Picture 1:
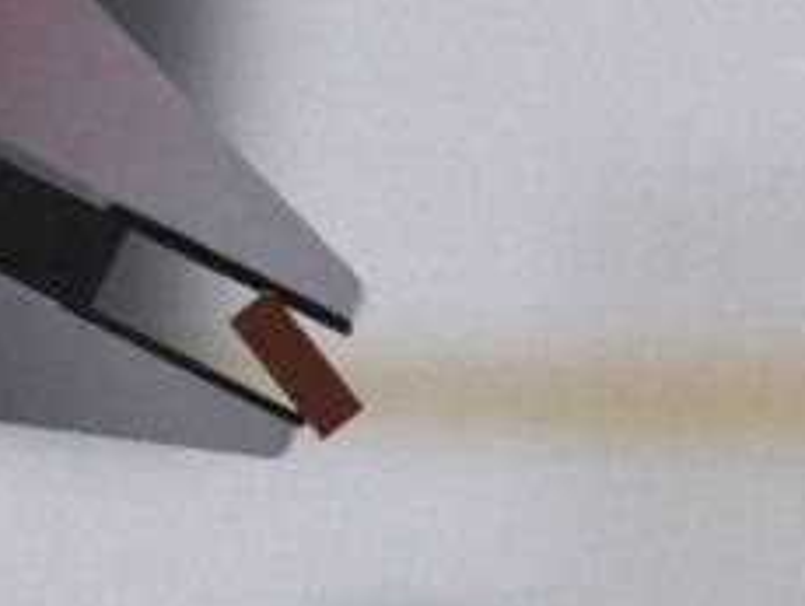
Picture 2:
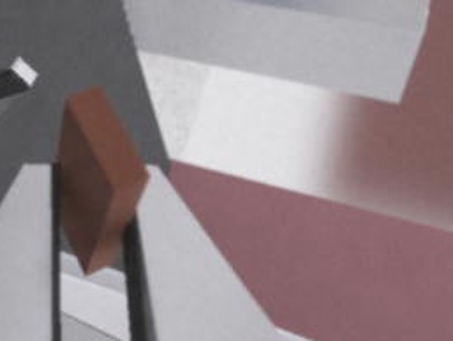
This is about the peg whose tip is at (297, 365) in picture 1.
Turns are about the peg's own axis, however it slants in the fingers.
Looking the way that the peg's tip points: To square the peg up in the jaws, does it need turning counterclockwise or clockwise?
clockwise
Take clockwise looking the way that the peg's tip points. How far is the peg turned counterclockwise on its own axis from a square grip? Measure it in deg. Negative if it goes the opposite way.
25
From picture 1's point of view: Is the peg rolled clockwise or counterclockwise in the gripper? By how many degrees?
25° clockwise
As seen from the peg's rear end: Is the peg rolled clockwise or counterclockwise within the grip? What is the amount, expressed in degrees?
25° counterclockwise
